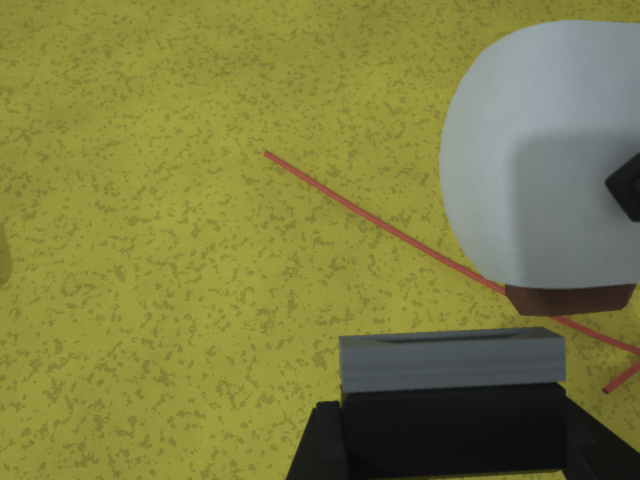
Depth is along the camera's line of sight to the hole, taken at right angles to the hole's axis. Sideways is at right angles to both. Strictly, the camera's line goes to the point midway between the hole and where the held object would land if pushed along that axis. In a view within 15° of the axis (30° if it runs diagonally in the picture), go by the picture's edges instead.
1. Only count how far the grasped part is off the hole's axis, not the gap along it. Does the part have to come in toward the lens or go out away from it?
in
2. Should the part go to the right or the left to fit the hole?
It should go to the left.
